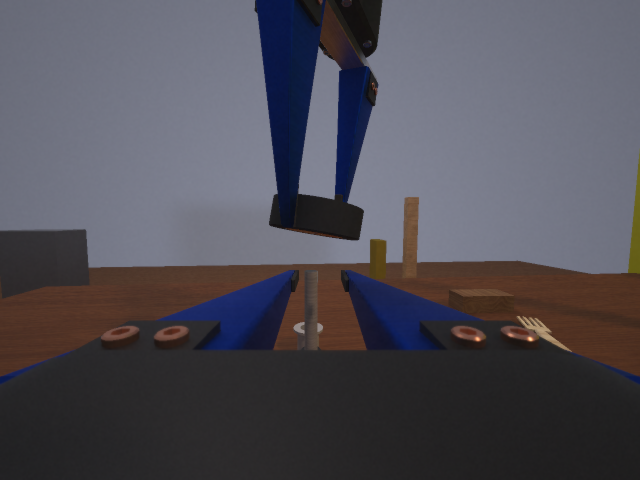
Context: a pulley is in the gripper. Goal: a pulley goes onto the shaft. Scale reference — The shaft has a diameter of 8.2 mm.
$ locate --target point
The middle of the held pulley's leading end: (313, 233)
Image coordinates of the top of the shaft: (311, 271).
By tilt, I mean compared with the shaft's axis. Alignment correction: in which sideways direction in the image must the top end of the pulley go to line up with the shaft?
Left

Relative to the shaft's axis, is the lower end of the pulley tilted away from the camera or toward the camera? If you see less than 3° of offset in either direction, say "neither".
Toward

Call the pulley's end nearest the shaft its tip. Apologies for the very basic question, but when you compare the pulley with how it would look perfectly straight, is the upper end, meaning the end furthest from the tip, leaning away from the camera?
Yes

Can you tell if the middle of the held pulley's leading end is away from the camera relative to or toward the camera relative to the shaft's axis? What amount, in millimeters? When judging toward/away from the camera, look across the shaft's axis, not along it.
Can't tell exactly from this view: probably between 7.0 mm toward and 6.0 mm away. I'd look again from closer, or from another side.

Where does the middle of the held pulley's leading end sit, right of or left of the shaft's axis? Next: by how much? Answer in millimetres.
1.7 mm right

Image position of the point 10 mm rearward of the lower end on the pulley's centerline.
(316, 217)

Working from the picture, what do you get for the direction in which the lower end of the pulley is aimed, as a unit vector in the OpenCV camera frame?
[-0.17, 0.99, -0.02]

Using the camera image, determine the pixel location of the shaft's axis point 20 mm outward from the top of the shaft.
(311, 238)

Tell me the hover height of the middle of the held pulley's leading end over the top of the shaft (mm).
22.8

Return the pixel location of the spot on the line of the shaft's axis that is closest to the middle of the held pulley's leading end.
(311, 233)

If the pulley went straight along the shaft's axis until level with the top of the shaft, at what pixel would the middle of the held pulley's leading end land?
(313, 269)

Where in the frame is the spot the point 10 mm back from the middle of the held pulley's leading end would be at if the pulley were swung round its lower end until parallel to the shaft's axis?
(314, 217)

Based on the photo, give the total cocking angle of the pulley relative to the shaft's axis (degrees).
11
